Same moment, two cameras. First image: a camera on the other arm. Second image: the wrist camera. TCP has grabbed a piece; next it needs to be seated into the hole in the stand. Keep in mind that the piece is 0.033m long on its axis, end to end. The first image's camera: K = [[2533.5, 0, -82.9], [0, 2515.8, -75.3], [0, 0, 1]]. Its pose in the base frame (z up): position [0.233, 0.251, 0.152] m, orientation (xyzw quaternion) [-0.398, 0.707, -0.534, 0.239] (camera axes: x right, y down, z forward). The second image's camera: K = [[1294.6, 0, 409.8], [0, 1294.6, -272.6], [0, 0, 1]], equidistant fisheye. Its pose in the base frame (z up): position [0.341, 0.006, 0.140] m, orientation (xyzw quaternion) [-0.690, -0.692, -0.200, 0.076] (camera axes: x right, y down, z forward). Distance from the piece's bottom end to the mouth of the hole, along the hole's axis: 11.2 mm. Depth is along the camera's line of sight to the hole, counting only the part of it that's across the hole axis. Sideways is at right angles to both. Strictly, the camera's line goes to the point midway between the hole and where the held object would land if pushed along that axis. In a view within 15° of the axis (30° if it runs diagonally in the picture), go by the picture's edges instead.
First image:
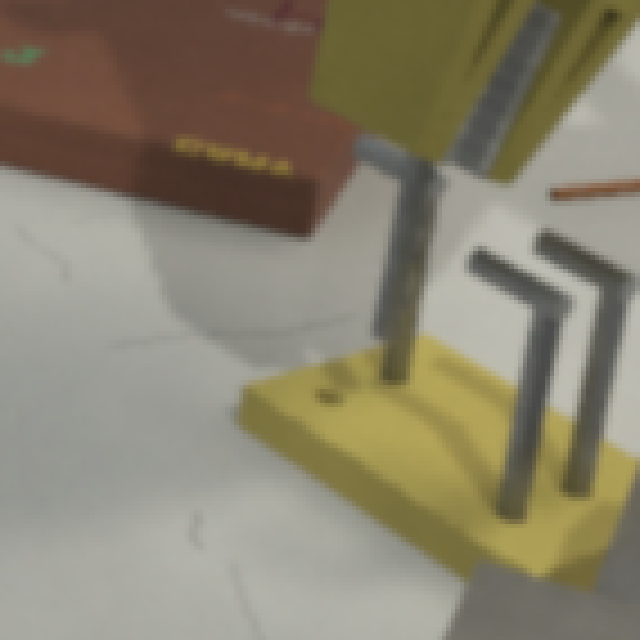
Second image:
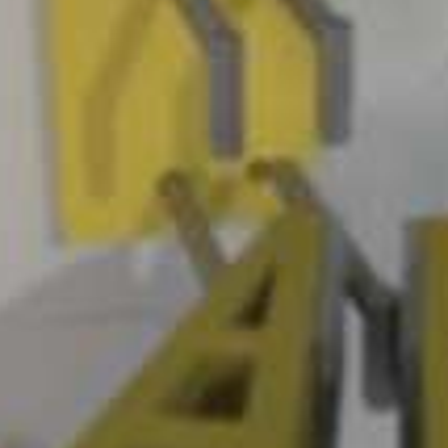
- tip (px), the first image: (385, 337)
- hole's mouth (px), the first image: (329, 397)
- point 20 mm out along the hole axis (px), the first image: (353, 248)
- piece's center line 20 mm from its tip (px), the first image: (415, 185)
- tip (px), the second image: (281, 168)
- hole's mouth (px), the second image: (258, 171)
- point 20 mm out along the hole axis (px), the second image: (310, 256)
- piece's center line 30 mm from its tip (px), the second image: (377, 306)
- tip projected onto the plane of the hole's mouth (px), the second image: (253, 125)
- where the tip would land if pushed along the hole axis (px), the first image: (371, 421)
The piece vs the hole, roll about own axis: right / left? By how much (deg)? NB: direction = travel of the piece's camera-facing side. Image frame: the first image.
Can't tell exactly from this view: somewhere between 5 degrees left and 29 degrees right. I'd look again from closer, or from another side.
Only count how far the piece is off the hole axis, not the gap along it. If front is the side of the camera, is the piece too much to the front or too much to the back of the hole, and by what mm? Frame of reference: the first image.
Too much to the front, 3.9 mm.
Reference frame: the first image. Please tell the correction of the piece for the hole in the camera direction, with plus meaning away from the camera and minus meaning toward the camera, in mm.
+3.9 mm
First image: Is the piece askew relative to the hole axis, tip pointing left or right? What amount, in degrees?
left, 2 degrees
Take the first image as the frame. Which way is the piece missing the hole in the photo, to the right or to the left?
It's missing it to the right.
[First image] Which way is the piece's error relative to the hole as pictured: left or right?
Right
